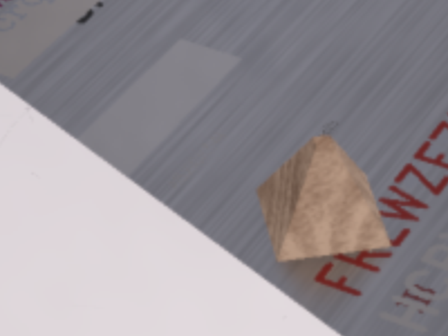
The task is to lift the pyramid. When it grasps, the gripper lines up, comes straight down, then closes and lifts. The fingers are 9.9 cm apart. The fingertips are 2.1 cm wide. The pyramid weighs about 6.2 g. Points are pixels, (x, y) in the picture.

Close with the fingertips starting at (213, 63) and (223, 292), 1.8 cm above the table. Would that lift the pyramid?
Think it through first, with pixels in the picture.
Way in: clear.
Between the pads: nothing. They close 1.1 cm to the side of it.
Answer: No.
